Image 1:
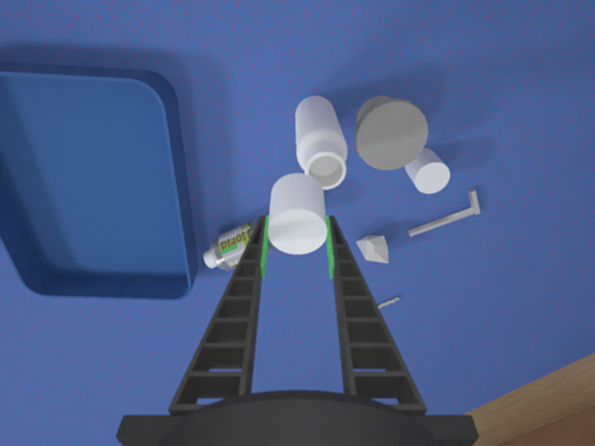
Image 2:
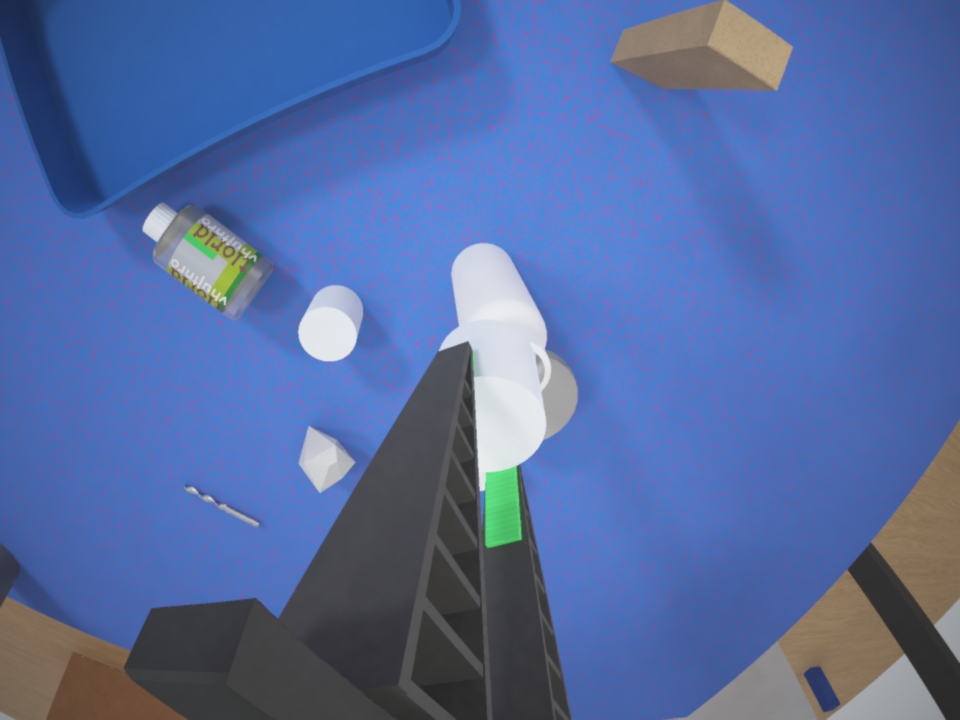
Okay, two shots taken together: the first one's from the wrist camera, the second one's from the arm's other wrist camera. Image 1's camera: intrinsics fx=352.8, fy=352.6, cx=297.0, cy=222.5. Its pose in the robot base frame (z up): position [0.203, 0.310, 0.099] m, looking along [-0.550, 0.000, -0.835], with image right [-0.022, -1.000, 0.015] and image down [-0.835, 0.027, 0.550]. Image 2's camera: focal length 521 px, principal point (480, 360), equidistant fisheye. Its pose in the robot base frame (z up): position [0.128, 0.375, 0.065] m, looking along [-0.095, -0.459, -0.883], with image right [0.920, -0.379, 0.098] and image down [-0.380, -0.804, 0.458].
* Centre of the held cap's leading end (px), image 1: (297, 195)

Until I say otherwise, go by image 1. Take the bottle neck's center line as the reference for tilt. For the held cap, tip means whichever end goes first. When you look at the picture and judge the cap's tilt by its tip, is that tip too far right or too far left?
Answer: The tip is too far right.
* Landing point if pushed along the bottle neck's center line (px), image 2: (480, 339)
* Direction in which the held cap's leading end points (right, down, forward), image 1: [0.00, -0.64, 0.77]
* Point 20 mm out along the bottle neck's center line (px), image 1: (328, 189)
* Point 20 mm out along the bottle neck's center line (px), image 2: (527, 408)
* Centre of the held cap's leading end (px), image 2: (486, 363)
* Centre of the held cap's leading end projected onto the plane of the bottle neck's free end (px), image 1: (297, 181)
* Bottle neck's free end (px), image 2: (516, 373)

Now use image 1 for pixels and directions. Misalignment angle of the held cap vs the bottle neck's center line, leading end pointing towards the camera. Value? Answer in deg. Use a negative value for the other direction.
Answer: +6

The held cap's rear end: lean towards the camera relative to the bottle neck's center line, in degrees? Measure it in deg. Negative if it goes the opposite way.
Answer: -6
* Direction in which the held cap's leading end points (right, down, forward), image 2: [0.01, -0.48, 0.88]
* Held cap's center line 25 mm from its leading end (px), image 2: (486, 416)

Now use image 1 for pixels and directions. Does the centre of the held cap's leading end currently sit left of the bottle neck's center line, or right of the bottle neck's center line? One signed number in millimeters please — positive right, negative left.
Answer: -15.9

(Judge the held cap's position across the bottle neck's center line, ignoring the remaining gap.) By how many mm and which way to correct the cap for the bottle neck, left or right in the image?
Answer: 15.9 mm right

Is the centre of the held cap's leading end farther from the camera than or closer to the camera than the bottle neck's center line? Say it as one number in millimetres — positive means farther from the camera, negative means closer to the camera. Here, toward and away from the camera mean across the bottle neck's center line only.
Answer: +4.1
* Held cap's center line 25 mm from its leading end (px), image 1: (297, 226)
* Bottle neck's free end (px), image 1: (325, 171)

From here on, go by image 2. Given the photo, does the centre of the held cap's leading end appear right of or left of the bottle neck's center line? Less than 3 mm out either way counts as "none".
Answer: Left

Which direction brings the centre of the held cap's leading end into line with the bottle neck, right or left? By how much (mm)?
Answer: Right, 7.5 mm
